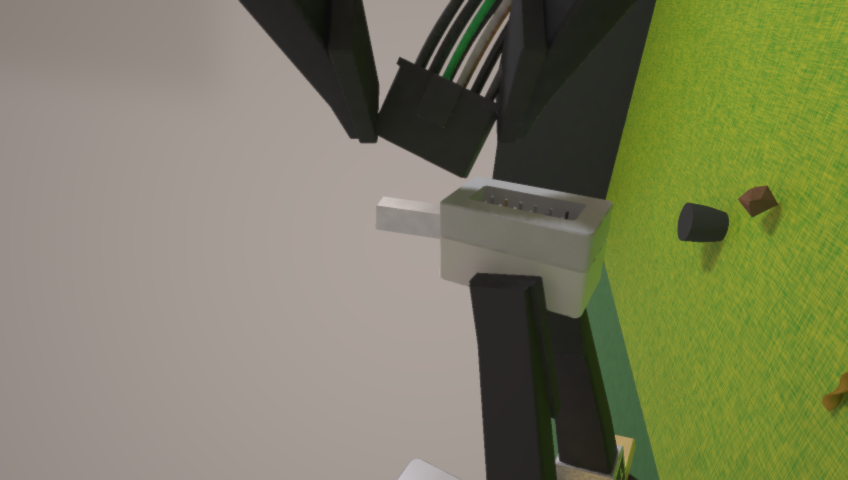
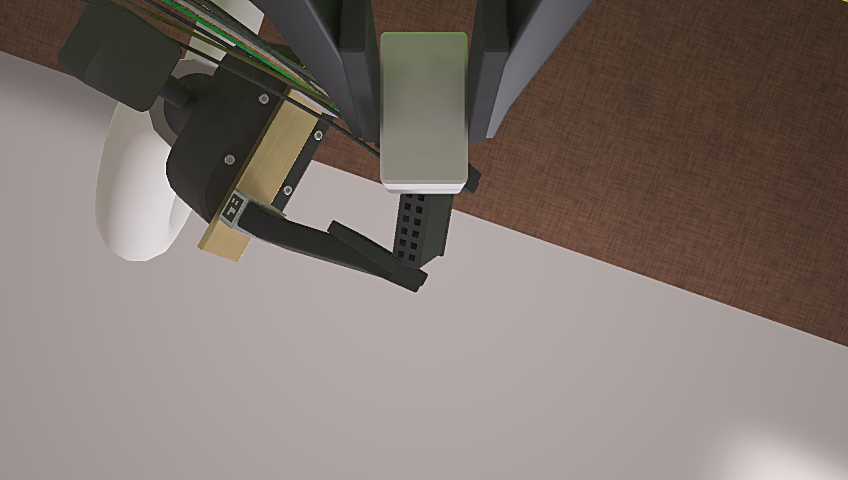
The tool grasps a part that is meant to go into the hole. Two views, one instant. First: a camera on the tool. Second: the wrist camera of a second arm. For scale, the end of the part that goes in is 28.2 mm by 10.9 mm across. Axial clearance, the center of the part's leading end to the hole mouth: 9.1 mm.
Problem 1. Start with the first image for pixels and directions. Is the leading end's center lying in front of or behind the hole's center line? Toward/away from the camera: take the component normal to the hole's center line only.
behind
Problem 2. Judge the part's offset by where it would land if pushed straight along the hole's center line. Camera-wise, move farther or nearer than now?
Nearer
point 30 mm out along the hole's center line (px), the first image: [536, 84]
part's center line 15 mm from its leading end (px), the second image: [429, 216]
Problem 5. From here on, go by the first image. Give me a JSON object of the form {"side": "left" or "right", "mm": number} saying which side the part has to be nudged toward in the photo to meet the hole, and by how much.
{"side": "right", "mm": 29.1}
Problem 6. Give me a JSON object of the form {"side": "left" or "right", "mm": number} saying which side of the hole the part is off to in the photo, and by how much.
{"side": "left", "mm": 29.1}
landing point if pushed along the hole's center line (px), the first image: [419, 186]
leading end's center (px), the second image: [410, 226]
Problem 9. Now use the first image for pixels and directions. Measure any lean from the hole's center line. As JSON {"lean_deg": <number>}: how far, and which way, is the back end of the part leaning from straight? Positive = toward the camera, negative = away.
{"lean_deg": -17}
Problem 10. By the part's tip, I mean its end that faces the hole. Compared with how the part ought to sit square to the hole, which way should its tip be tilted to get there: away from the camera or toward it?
Away from the camera
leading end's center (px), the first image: [419, 155]
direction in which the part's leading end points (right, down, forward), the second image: [-0.42, 0.25, -0.87]
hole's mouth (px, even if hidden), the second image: [423, 128]
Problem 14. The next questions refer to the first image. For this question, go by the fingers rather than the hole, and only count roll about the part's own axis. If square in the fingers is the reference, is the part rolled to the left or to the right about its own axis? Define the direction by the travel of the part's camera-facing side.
left
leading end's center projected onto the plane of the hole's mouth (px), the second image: [409, 225]
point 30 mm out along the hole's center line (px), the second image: [423, 148]
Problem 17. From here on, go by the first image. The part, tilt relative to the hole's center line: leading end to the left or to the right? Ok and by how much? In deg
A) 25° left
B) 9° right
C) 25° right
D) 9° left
A
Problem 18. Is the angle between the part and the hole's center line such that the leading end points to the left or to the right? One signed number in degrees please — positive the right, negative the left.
-25
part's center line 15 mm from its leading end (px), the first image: [443, 105]
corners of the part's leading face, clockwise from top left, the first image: [369, 131], [381, 135], [467, 178], [461, 178]
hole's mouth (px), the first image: [526, 201]
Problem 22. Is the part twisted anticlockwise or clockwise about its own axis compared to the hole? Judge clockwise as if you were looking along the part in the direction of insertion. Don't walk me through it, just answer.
anticlockwise
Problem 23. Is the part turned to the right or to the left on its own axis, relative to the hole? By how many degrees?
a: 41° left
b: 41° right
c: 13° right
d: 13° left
c
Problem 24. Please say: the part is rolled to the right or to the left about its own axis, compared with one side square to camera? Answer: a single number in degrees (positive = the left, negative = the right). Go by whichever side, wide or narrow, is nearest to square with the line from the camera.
13
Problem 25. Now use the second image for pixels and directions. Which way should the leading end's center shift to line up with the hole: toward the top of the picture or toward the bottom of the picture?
up
